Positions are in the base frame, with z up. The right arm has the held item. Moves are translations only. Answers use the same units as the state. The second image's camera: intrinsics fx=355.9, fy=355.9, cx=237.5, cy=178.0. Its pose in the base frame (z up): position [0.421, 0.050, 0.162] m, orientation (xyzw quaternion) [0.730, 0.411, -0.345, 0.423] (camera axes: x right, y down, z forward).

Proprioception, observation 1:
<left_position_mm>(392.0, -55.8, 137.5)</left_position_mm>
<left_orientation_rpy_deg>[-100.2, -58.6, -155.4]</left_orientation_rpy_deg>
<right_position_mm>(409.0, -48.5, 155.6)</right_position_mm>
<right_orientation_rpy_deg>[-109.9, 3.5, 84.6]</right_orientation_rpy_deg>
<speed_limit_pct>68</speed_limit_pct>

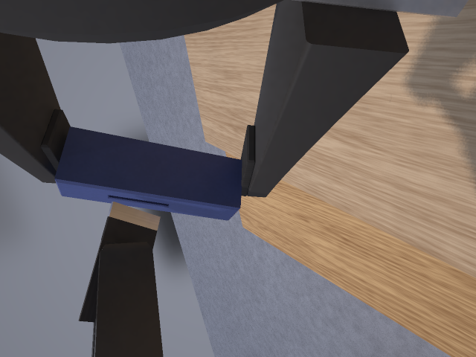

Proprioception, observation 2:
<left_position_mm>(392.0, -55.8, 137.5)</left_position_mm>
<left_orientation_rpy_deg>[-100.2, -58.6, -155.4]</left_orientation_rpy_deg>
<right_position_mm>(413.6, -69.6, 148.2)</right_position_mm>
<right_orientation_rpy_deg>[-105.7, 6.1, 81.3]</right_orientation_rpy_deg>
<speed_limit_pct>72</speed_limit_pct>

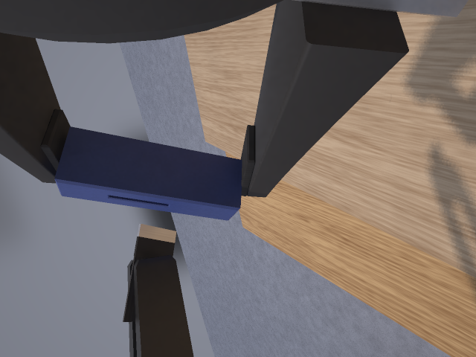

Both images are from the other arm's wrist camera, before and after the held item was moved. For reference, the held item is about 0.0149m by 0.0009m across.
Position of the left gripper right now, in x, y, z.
(392.0, -55.8, 137.5)

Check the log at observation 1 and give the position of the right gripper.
(409.0, -48.5, 155.6)

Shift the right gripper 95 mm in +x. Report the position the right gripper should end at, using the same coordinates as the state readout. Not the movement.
(508.6, -69.6, 148.2)
